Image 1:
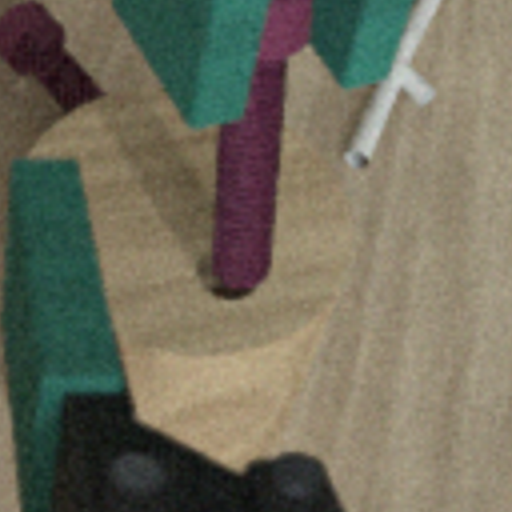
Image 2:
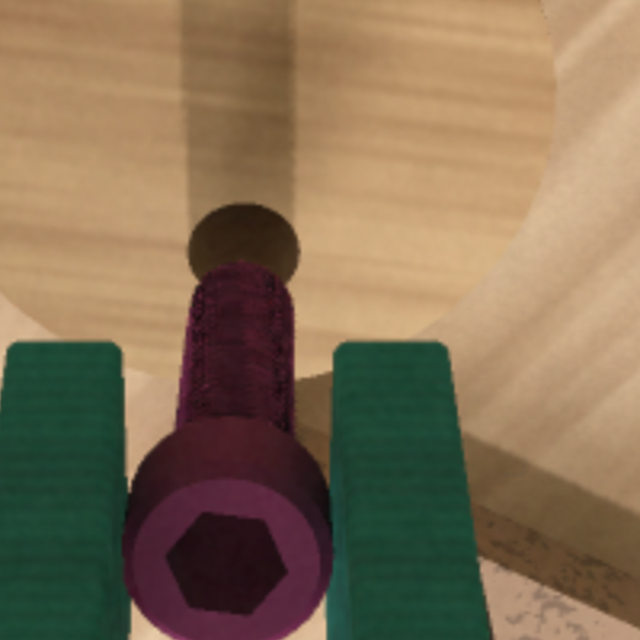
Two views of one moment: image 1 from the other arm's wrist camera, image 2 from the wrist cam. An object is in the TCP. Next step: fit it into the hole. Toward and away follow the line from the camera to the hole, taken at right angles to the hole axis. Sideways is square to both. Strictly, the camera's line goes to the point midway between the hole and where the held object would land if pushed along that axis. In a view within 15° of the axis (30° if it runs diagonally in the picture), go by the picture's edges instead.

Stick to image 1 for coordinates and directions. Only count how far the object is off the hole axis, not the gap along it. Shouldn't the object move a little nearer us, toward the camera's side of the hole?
No
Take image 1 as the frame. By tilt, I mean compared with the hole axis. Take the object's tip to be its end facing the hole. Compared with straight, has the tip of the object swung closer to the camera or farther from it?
closer
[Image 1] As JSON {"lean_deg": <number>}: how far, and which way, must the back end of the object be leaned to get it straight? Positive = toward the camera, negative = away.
{"lean_deg": 8}
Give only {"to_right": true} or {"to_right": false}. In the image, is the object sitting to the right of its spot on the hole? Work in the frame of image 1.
{"to_right": true}
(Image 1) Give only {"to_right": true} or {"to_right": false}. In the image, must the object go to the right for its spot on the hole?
{"to_right": false}
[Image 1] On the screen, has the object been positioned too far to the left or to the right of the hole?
It has been positioned too far to the right.
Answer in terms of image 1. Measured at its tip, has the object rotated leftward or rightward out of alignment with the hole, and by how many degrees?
Rightward, 9°
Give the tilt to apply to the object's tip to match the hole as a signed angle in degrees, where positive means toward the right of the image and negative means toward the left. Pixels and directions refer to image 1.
-9°
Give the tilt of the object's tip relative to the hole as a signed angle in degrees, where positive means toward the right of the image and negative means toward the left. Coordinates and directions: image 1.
+9°
